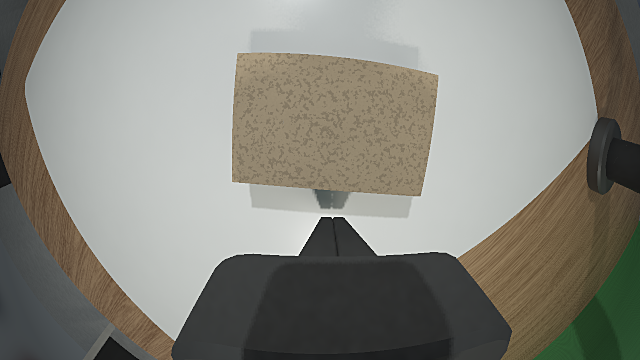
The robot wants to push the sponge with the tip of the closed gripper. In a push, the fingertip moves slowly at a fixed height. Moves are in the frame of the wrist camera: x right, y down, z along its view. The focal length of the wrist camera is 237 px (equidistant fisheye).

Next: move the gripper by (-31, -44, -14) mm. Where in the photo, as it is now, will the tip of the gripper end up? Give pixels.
(274, 141)

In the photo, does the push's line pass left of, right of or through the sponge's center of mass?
Left of it

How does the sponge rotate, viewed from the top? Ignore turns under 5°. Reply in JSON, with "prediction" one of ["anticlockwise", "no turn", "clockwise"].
{"prediction": "clockwise"}
